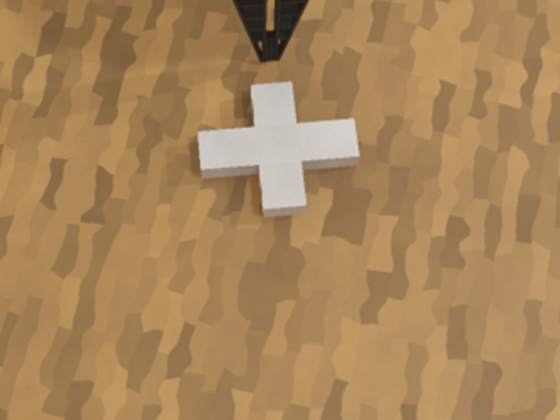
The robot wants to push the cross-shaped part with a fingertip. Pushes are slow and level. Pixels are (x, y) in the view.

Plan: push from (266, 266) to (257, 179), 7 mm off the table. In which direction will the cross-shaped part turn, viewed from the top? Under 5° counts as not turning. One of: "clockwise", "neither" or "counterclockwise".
clockwise
